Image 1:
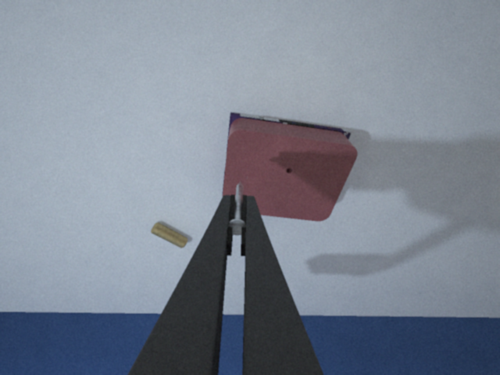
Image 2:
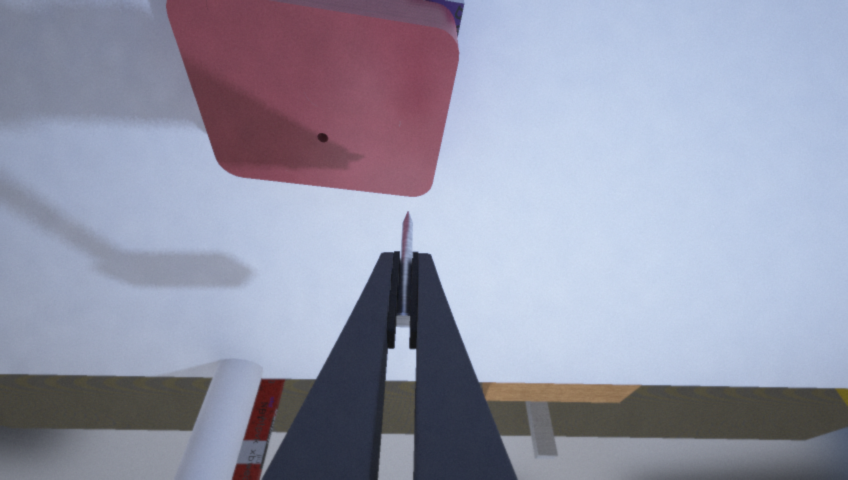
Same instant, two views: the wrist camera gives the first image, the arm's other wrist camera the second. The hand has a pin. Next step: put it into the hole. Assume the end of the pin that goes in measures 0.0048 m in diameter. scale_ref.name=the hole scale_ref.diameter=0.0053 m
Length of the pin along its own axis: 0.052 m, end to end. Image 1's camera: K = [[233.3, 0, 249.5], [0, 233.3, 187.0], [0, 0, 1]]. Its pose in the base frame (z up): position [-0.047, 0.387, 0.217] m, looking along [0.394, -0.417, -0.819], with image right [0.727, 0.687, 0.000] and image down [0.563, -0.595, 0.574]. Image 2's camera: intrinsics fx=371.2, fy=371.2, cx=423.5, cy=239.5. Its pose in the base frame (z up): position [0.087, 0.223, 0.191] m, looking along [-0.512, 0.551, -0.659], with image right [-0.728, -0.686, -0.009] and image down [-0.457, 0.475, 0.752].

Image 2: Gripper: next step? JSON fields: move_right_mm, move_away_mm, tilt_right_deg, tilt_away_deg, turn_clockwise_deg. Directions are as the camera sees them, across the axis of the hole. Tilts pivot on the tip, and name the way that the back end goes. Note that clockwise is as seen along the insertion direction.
{"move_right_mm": -44.2, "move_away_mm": -1.3, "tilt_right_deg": -1, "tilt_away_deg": -5, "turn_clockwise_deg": 0}
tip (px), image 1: (240, 182)
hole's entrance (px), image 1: (289, 170)
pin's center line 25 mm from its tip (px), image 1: (238, 200)
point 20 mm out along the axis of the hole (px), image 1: (292, 183)
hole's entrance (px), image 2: (322, 137)
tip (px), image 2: (408, 211)
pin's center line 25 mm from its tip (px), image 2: (406, 258)
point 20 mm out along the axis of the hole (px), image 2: (314, 163)
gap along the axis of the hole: 37.5 mm
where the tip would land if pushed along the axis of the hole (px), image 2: (410, 159)
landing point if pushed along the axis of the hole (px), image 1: (241, 158)
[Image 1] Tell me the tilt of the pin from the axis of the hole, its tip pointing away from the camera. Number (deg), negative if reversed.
5
